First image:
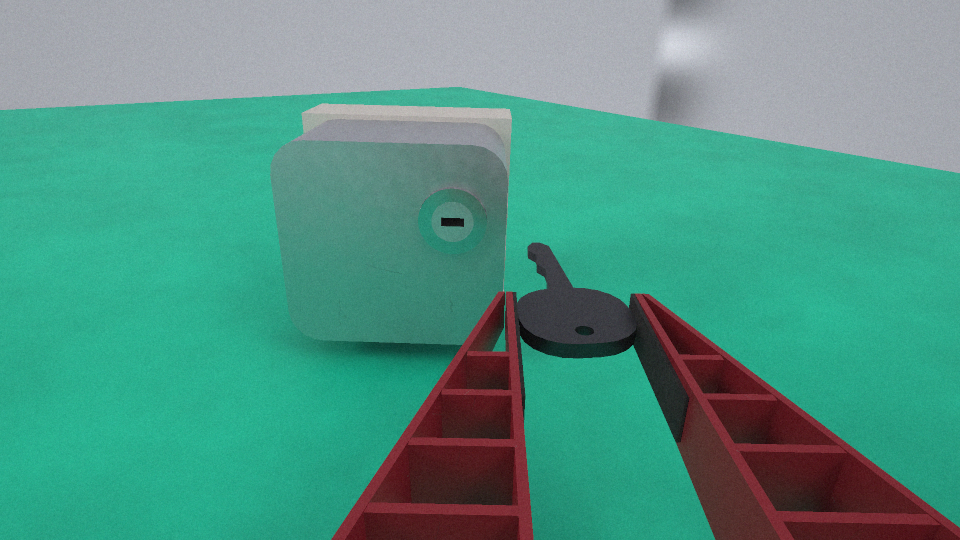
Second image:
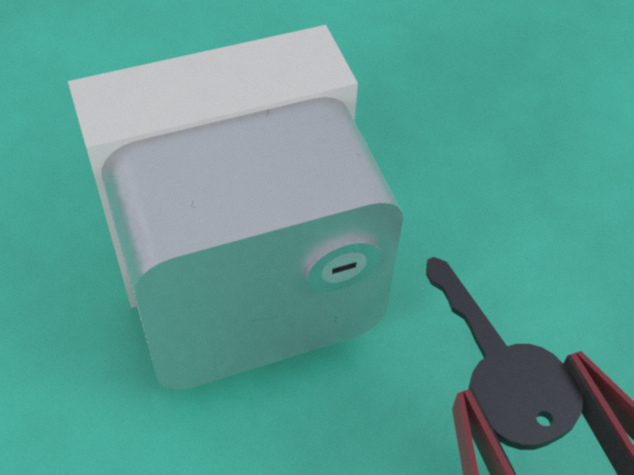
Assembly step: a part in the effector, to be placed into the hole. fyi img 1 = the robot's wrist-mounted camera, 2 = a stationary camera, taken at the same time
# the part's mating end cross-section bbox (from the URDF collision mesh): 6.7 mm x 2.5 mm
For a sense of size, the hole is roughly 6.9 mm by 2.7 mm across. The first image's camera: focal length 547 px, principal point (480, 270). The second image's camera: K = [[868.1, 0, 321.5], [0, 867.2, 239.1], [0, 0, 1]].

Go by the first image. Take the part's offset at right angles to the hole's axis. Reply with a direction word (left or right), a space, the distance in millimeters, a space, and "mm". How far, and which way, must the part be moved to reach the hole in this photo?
left 24.9 mm

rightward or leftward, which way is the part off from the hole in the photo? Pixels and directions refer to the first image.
rightward

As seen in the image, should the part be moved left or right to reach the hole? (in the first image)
Left

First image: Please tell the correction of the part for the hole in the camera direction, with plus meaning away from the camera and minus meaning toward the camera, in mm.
-7.4 mm

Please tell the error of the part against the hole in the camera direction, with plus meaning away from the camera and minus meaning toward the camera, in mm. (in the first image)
+7.4 mm

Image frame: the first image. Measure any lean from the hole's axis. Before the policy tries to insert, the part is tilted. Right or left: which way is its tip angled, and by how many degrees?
Left, 7 degrees
